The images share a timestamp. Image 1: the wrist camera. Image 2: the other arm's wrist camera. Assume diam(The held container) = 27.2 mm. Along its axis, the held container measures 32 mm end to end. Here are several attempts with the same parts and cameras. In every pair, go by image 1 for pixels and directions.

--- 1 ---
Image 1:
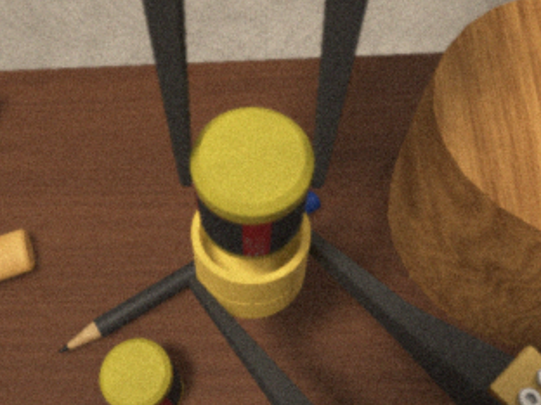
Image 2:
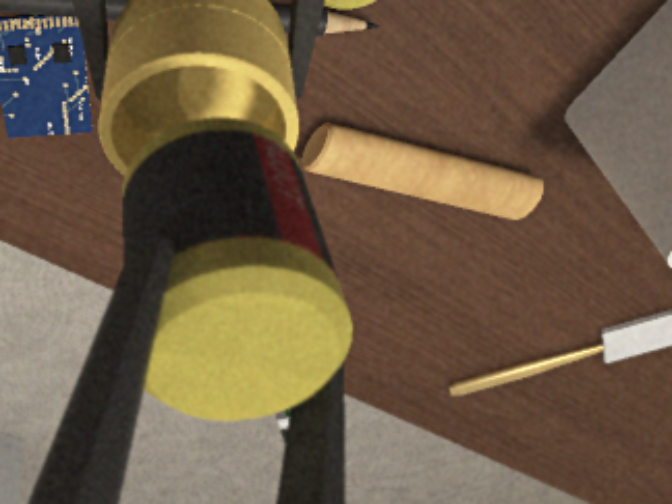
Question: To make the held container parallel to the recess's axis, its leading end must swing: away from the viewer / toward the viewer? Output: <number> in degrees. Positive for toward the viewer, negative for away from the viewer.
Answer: 9
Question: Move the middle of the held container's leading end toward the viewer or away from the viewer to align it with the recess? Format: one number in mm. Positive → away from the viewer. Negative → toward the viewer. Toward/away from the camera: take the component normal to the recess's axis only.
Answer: 2.9
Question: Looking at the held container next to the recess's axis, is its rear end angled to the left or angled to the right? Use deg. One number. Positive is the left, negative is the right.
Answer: 0

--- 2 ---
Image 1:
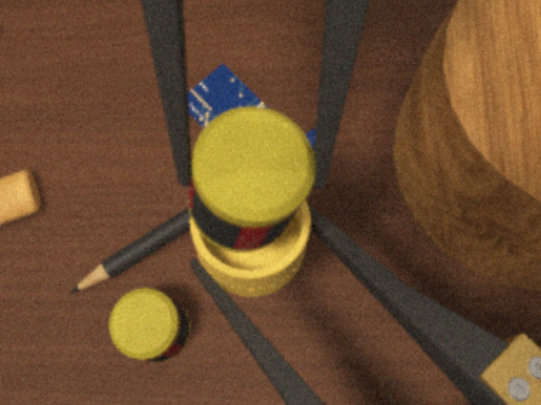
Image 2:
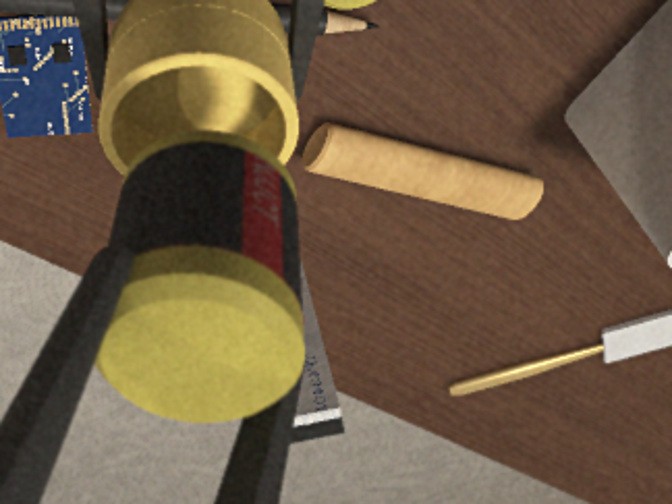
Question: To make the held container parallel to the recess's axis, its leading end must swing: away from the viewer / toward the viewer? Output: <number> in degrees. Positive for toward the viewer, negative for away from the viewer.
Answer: 3
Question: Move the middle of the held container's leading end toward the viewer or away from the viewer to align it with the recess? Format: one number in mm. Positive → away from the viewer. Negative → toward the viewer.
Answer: -0.4
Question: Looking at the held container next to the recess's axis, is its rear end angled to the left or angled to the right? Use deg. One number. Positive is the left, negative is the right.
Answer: -8

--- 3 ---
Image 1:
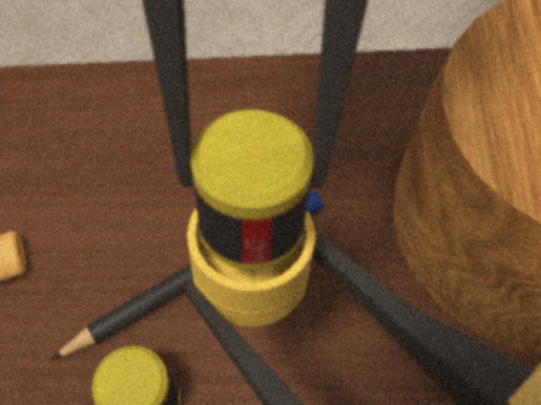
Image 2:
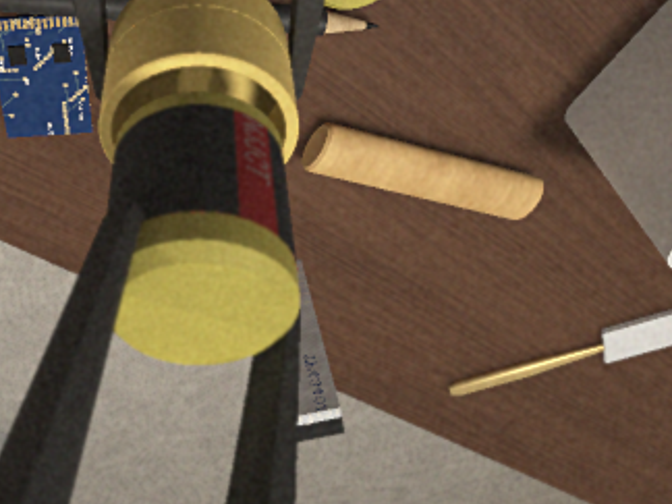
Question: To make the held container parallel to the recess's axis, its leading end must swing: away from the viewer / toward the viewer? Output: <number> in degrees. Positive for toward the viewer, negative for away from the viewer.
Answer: 0
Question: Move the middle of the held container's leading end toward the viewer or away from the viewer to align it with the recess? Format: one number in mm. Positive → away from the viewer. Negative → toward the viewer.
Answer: 0.0
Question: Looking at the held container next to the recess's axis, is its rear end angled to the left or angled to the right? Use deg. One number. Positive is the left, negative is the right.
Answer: 0

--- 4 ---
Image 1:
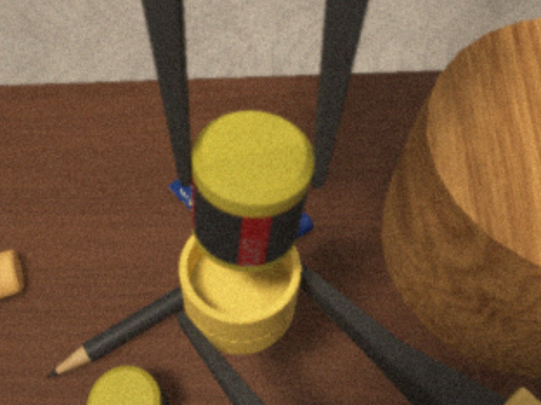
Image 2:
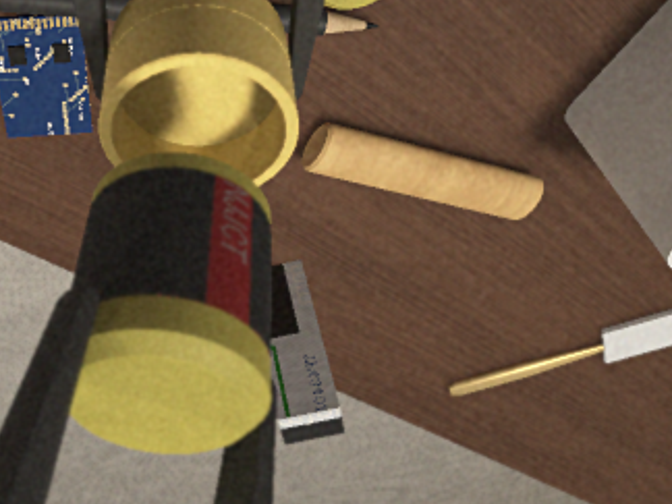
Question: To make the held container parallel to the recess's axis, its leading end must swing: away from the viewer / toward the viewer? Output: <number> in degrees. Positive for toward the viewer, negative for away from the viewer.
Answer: -3
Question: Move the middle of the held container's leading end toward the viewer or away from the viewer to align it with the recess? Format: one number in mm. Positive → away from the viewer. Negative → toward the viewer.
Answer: -2.4
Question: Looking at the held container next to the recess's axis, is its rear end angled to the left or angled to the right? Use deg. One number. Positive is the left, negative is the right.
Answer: -3
